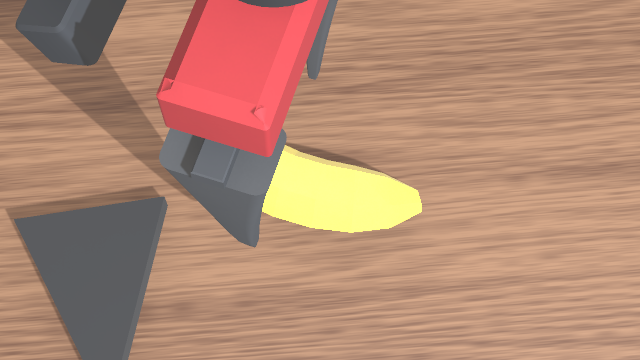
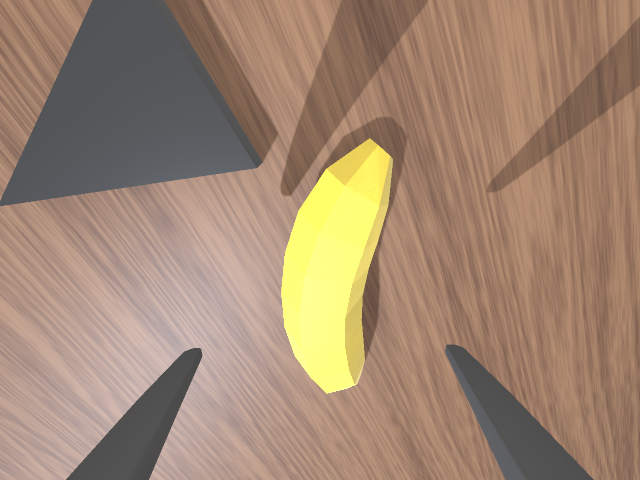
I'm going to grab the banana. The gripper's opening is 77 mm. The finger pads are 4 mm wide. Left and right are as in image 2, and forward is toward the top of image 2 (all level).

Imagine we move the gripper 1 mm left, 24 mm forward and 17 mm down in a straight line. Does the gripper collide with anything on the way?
No.
